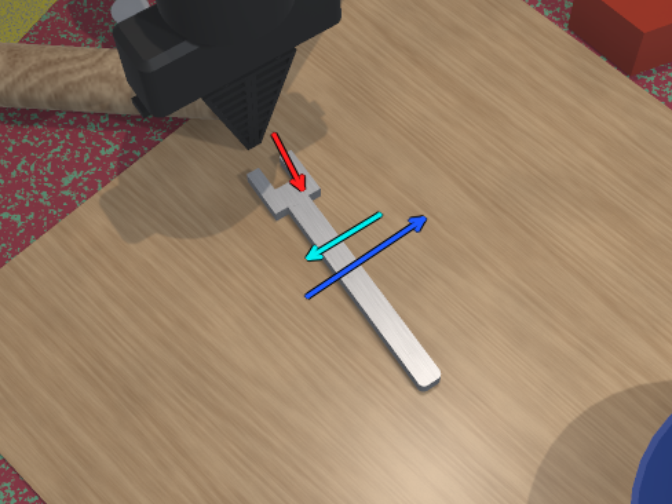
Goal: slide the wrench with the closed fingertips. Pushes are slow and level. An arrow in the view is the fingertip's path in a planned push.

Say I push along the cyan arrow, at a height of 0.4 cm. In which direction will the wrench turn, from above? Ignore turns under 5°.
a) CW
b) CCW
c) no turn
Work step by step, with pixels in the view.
The push goes from [379, 214] to [308, 257].
In the view, it goes mostly left.
The center of mass is at [339, 260].
The push's line passes above the center of mass.
Pushing left, above the center of mass, turns it counterclockwise.
Answer: b
